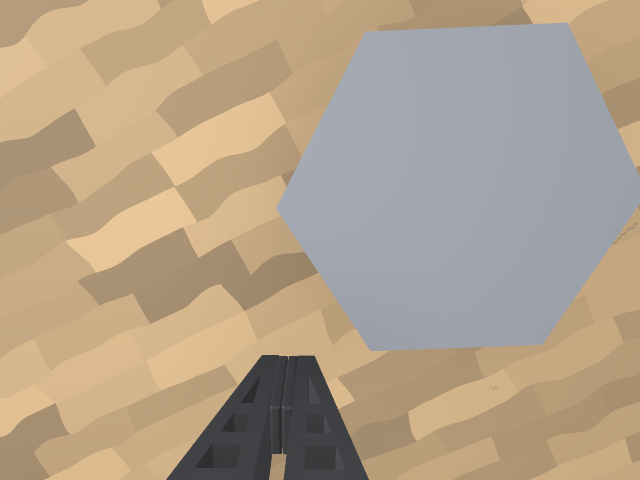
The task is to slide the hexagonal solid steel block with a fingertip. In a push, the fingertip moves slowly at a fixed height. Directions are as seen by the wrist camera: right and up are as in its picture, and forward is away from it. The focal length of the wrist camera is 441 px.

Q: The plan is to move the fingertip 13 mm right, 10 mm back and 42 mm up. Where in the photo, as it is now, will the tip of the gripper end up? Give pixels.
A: [335, 222]

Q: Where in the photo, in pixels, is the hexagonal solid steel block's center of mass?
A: [449, 195]

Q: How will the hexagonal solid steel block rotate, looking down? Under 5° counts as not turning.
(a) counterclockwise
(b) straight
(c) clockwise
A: c

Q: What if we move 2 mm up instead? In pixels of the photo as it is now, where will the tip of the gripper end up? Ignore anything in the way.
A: [288, 368]
